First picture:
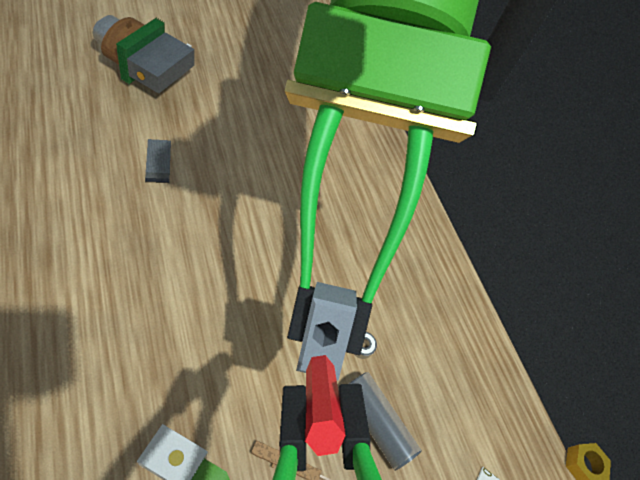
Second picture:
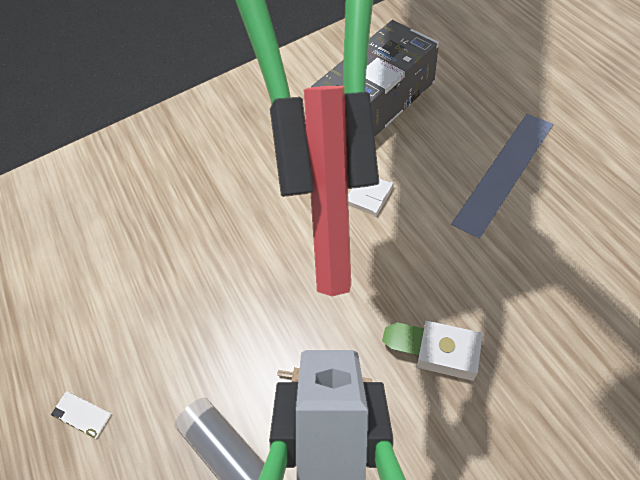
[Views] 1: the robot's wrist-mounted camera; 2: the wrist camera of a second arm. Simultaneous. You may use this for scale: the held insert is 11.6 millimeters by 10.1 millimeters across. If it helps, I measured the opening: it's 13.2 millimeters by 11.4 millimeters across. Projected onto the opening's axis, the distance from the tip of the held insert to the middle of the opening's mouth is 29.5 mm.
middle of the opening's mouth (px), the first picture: (325, 334)
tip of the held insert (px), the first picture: (320, 367)
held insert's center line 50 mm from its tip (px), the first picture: (324, 423)
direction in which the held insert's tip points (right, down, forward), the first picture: [-0.04, -0.09, 1.00]
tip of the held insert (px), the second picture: (334, 287)
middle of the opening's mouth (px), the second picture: (333, 378)
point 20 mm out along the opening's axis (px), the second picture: (333, 319)
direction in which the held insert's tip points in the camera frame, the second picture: [0.05, 0.93, 0.37]
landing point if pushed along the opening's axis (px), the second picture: (333, 374)
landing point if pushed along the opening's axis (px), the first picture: (324, 338)

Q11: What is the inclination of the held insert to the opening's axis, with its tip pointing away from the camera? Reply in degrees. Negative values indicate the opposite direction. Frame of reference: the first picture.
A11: +8

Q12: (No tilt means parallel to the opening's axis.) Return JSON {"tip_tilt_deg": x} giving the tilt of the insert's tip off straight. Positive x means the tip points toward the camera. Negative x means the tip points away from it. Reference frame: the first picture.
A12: {"tip_tilt_deg": -8}

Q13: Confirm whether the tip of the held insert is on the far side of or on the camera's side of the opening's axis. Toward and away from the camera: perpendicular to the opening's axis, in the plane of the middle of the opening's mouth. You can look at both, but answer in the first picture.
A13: far side

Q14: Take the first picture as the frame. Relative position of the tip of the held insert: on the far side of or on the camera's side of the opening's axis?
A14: far side

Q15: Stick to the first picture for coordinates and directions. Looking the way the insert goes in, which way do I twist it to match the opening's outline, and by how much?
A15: Counterclockwise, 9°

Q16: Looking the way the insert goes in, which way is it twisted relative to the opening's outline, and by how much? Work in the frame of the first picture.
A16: Clockwise, 9°

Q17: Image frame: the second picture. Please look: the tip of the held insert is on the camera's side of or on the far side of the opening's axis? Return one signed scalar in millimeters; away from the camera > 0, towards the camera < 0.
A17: +2.2

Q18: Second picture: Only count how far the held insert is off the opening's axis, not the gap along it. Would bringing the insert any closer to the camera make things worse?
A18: No
